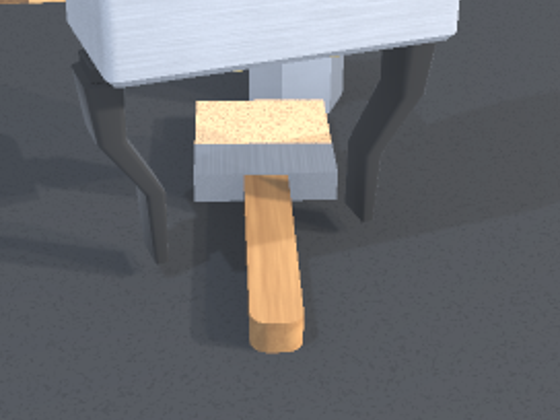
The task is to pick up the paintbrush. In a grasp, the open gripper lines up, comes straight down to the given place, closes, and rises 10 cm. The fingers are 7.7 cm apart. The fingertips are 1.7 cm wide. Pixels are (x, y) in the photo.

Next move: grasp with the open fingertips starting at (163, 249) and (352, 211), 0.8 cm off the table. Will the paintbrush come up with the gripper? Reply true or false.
true
